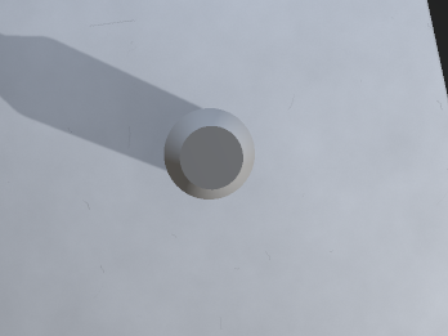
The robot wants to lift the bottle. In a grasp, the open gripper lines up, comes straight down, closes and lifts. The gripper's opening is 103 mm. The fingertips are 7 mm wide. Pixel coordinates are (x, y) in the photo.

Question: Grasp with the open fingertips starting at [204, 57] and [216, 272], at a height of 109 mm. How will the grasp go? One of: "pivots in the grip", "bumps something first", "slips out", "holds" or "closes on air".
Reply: holds
